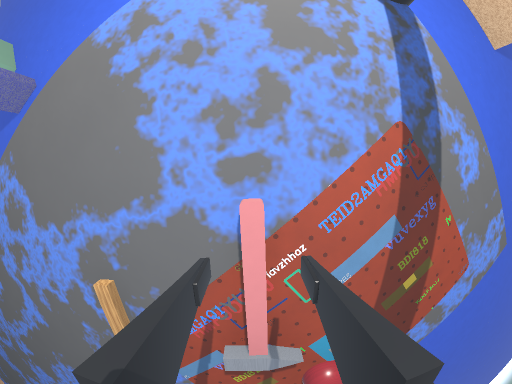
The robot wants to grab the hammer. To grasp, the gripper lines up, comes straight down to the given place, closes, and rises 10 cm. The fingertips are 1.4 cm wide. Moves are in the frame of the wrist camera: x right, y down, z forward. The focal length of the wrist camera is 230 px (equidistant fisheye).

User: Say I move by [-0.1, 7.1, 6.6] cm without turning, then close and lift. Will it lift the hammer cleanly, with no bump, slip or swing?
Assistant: Yes

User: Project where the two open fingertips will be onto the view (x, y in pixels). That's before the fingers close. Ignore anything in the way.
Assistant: [225, 312] and [283, 311]

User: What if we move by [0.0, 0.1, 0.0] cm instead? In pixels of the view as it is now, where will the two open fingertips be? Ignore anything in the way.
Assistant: [210, 268] and [300, 266]

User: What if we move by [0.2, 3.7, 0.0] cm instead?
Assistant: [217, 317] and [301, 315]
